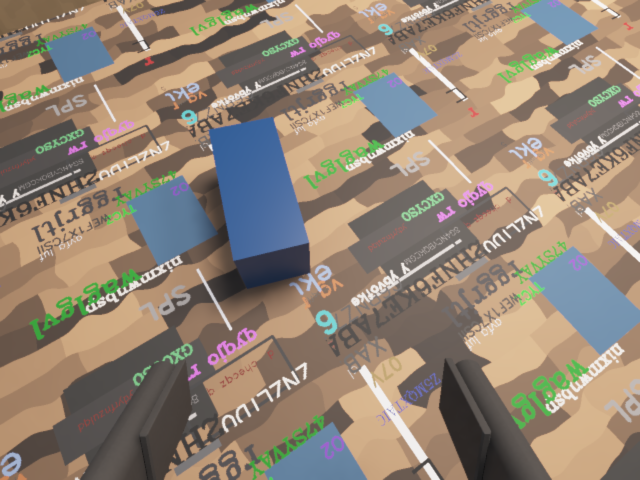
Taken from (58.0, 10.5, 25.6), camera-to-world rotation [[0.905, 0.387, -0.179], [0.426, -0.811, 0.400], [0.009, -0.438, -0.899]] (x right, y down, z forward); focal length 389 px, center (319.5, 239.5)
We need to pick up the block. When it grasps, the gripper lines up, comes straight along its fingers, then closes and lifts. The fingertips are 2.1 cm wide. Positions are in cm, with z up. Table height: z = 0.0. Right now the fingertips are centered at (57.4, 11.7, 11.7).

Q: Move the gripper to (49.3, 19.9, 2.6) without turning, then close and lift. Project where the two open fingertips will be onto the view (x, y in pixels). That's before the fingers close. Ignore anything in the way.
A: (196, 227) and (323, 226)

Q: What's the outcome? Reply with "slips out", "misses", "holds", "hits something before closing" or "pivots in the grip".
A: holds

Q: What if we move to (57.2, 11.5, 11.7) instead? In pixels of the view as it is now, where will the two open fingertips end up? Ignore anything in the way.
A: (181, 390) and (434, 389)

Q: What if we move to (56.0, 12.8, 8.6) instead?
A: (197, 354) and (398, 353)

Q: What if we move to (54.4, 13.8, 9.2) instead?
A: (175, 312) and (372, 311)
